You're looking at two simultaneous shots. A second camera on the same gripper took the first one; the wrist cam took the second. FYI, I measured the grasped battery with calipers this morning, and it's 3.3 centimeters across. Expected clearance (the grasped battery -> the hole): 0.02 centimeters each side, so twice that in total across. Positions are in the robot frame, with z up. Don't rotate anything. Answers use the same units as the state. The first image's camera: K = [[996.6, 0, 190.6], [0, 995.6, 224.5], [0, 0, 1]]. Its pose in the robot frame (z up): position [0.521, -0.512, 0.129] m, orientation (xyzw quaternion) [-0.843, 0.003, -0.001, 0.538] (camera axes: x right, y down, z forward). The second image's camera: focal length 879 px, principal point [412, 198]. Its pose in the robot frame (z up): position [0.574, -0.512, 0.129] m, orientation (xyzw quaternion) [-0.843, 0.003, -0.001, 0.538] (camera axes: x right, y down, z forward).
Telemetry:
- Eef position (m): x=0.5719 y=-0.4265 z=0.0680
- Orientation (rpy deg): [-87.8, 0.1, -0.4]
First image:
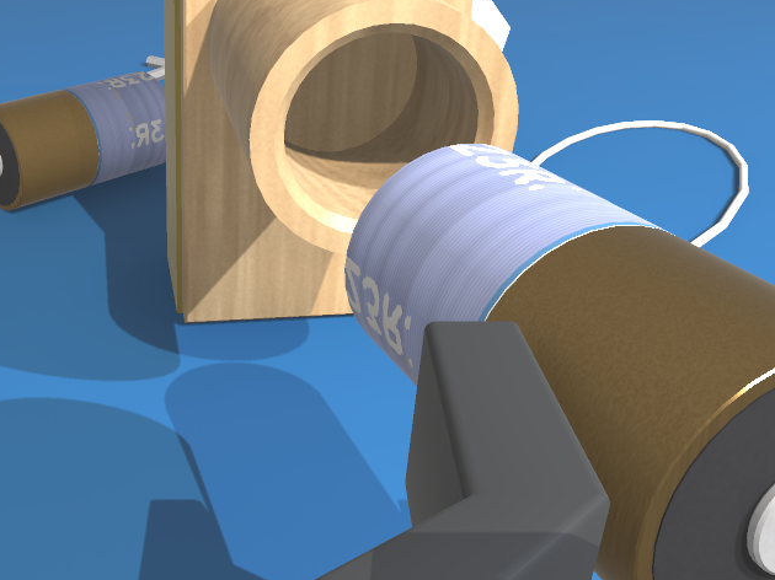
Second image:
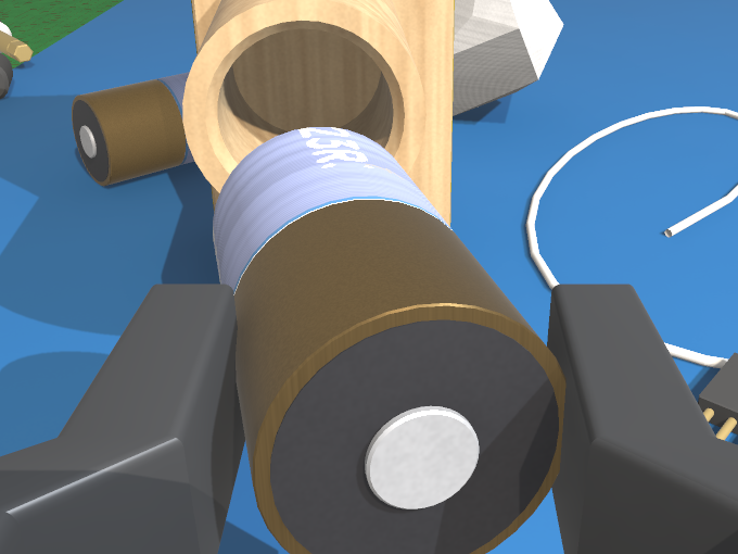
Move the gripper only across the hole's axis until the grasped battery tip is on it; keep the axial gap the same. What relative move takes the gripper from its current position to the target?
x=-0.0016 y=-0.0002 z=0.0073
